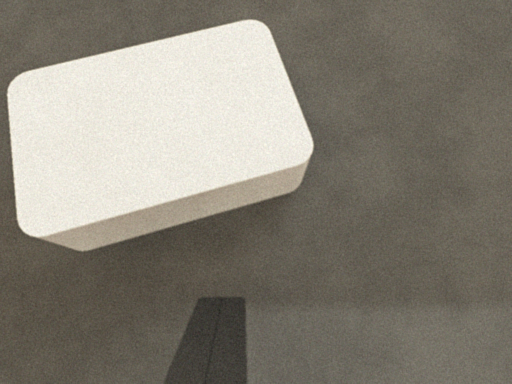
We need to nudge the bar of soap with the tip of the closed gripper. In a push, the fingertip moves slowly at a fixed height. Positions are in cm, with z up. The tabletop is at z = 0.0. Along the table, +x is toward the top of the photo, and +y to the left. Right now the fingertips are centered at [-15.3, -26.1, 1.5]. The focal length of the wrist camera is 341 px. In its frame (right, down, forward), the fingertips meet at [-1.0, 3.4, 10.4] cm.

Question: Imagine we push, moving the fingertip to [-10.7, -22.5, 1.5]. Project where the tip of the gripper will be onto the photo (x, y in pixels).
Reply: [123, 164]

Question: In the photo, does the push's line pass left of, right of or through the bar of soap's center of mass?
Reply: Left of it

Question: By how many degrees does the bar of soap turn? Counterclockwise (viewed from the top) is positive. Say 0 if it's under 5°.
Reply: -24

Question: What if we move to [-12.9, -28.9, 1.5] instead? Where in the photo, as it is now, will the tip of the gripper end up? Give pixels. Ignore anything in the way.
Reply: [312, 228]

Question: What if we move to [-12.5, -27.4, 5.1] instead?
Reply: [270, 177]

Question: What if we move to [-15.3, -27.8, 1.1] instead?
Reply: [278, 304]
